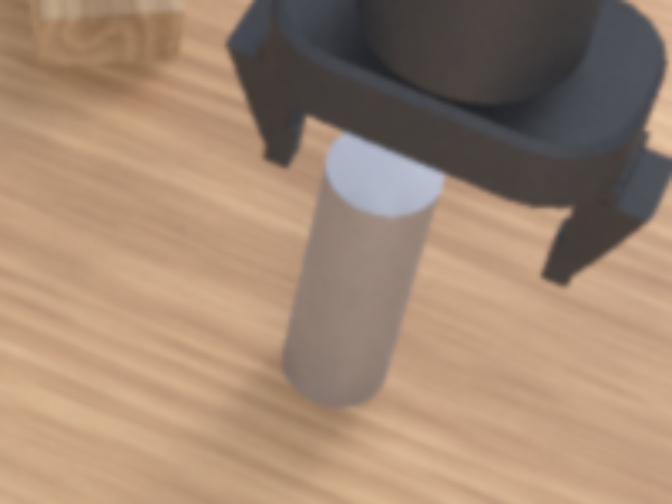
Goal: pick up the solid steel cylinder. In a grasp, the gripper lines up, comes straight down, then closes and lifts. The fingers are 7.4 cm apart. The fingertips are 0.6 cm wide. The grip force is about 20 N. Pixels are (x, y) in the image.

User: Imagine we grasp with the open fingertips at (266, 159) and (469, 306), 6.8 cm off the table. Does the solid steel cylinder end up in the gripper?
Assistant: Yes.
